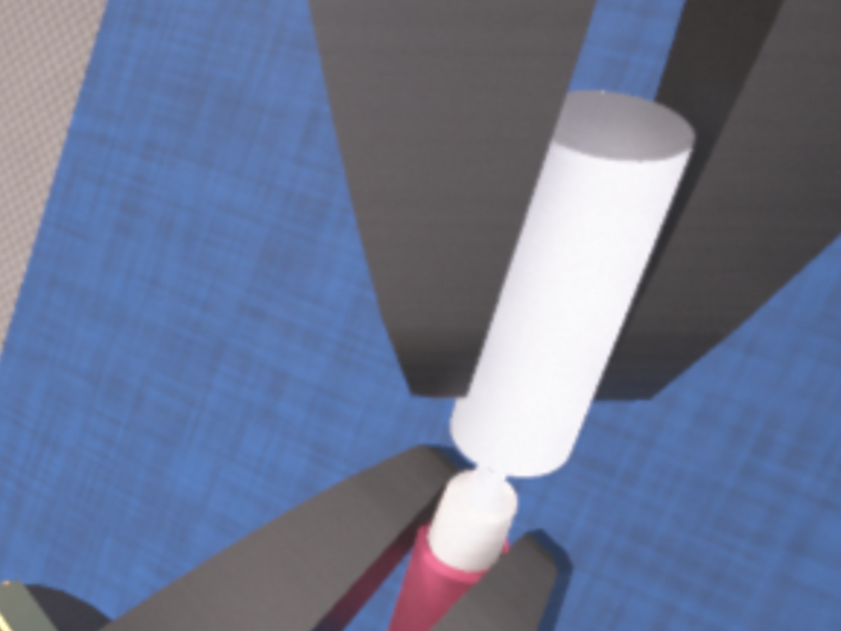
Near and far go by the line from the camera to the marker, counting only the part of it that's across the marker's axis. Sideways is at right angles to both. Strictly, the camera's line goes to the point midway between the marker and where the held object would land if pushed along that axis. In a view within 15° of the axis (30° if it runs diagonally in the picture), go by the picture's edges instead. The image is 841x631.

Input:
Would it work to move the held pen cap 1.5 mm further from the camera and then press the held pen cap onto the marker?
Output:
Yes. It's already straight, so go ahead.
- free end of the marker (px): (494, 463)
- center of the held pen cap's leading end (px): (509, 435)
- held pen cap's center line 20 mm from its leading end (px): (562, 274)
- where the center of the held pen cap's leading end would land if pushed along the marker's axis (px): (494, 473)
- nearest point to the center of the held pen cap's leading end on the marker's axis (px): (508, 425)
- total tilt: 2°
